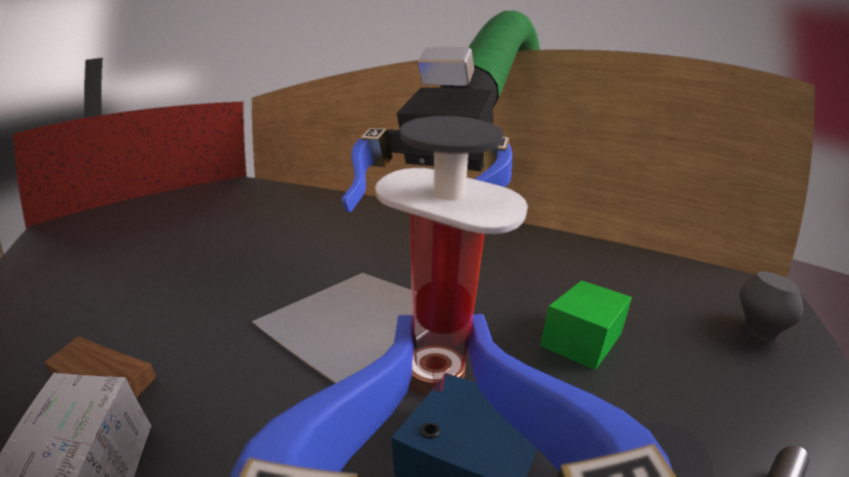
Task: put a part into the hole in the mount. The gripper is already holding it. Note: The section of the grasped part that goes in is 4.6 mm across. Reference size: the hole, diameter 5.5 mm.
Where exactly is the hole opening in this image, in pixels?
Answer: (430,429)
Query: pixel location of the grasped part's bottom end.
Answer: (437,387)
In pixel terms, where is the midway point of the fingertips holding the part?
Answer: (440,328)
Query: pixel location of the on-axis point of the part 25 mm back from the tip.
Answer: (440,350)
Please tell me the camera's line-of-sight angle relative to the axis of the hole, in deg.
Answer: 40.4
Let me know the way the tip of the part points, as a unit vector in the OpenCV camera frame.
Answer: [-0.01, 0.82, 0.57]
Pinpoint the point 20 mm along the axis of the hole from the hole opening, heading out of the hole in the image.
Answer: (431,396)
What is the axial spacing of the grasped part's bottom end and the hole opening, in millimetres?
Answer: 22.3
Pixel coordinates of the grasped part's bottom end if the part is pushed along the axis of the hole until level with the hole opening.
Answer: (435,424)
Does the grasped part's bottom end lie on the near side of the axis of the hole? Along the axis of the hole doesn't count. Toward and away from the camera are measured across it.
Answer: No
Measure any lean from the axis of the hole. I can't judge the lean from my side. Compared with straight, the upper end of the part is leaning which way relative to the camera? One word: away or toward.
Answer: toward
